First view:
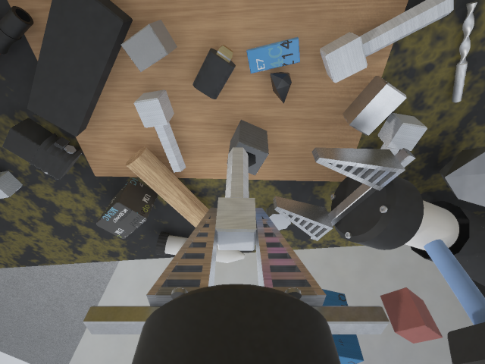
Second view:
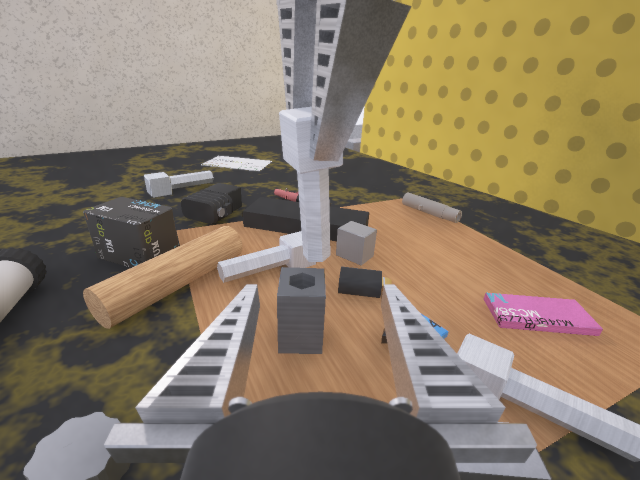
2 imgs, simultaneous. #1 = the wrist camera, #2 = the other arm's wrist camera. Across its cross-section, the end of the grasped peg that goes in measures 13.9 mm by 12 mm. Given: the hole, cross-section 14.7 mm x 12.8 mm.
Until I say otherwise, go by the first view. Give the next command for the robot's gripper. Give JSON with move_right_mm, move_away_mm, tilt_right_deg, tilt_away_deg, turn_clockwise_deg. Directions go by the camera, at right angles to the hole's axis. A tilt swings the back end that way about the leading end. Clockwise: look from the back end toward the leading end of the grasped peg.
{"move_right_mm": 7.0, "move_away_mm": 10.1, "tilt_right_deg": -3, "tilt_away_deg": -6, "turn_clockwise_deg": 24}
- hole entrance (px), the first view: [247, 159]
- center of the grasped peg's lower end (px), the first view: [238, 154]
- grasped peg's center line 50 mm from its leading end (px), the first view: [236, 211]
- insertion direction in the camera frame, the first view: [0.06, -0.63, 0.77]
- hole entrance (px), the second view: [302, 280]
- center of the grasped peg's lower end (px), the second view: [316, 255]
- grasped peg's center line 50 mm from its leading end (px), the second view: [312, 158]
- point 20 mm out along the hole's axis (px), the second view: [303, 245]
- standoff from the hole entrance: 9.0 mm
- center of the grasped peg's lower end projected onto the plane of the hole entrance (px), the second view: [316, 270]
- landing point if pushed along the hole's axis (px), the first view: [238, 147]
